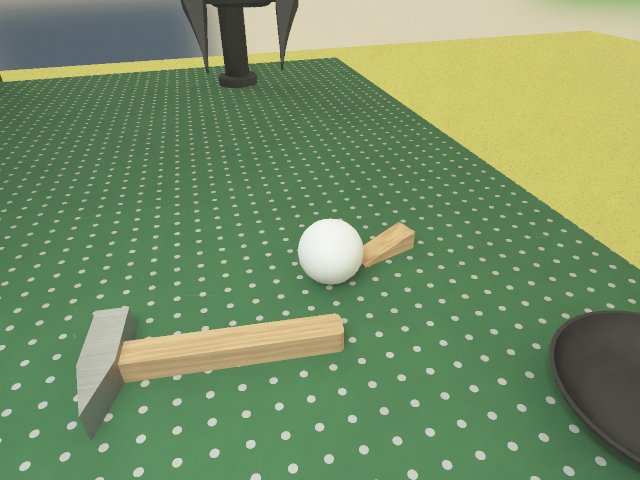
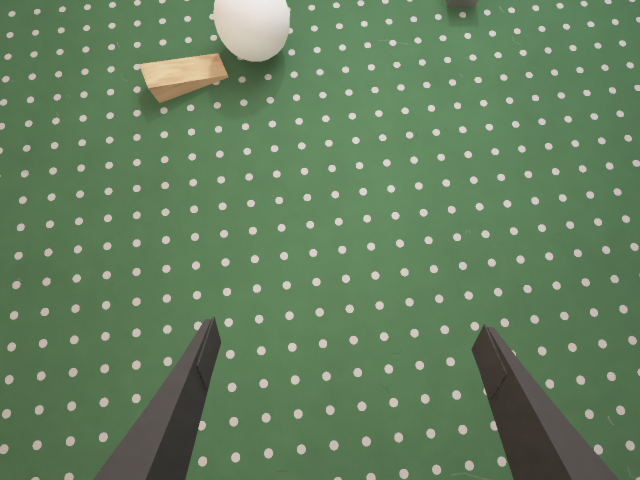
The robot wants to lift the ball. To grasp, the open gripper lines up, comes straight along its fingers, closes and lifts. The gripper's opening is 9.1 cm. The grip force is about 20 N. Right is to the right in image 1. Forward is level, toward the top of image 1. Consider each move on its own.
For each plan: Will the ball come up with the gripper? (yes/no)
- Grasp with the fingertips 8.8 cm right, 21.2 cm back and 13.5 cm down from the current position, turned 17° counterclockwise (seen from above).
no
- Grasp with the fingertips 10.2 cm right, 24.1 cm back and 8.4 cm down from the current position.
no
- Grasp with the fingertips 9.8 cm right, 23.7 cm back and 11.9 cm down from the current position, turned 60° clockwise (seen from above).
yes
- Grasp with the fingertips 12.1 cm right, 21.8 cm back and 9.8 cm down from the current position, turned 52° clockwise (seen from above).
no
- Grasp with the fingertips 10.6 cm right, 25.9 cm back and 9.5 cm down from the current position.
no
